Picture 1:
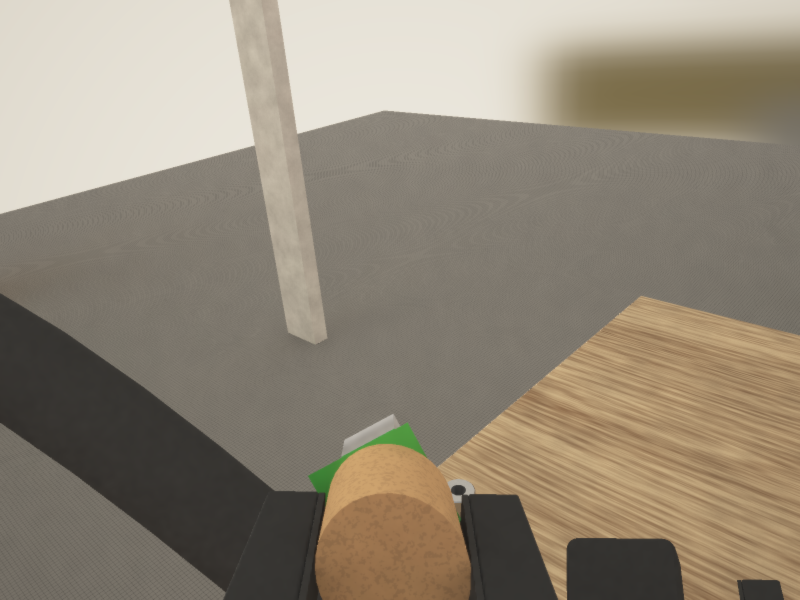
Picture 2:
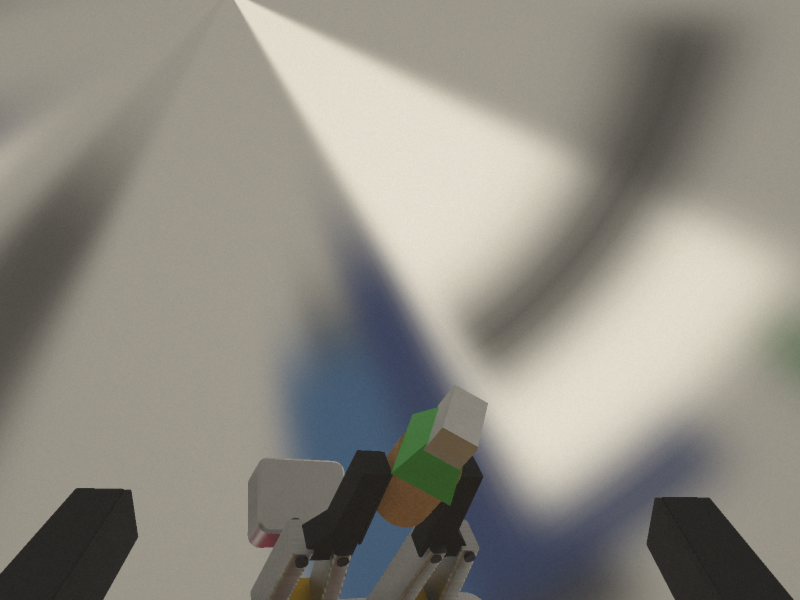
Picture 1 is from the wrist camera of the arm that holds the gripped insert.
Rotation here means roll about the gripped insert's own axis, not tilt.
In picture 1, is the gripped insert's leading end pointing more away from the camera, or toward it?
Away
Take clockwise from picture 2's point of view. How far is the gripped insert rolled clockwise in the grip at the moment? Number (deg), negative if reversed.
29
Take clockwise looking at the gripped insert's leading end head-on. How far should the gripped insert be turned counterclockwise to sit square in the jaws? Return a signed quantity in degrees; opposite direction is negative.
29
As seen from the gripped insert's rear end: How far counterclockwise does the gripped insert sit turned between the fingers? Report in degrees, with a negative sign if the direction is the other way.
29
